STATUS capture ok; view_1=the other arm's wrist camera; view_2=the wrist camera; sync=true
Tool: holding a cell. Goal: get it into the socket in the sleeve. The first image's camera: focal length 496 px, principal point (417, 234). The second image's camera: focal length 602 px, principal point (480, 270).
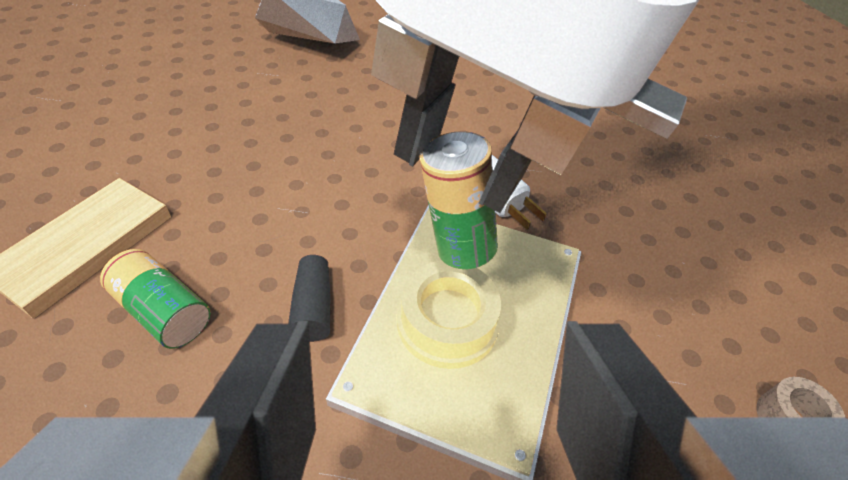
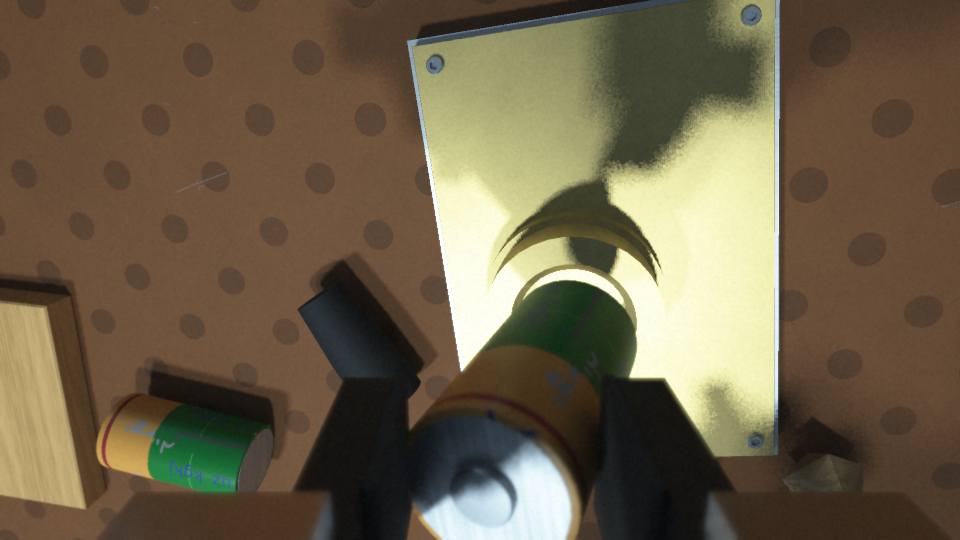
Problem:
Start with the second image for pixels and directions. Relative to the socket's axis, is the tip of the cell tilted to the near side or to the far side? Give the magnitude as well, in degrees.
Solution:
near side, 1°

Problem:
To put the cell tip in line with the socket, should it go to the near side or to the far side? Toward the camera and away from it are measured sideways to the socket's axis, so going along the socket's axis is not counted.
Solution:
far side

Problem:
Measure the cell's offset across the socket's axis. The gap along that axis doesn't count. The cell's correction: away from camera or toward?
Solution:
Away from the camera.

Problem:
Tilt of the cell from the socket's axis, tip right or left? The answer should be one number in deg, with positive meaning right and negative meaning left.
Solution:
+12

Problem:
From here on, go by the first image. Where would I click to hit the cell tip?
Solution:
(467, 247)

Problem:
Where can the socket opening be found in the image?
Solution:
(451, 299)

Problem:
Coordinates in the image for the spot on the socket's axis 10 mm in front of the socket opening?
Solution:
(453, 286)

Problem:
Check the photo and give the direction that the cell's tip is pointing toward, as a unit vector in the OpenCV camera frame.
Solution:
[0.16, 0.71, 0.69]

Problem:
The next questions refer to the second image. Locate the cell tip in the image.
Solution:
(573, 338)

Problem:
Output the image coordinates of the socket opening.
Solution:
(572, 323)

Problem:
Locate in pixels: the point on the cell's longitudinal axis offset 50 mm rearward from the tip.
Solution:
(484, 493)

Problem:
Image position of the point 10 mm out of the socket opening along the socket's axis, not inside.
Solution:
(571, 340)

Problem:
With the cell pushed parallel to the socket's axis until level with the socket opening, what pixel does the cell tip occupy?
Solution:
(575, 291)

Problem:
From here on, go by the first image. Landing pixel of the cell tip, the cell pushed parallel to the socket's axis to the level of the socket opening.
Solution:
(460, 285)
